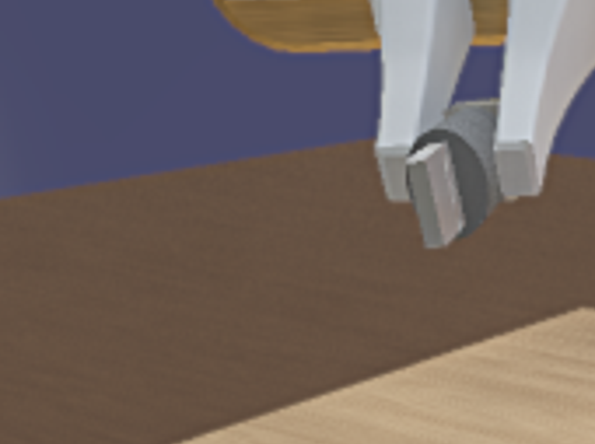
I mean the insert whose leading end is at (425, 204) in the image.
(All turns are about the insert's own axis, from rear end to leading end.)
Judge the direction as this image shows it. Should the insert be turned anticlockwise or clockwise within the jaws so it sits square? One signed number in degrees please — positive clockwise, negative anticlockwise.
5

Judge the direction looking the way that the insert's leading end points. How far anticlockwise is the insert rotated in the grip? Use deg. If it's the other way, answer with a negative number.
-5

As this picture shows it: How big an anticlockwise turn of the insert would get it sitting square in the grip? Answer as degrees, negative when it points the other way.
-5

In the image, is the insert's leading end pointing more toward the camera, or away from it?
Toward
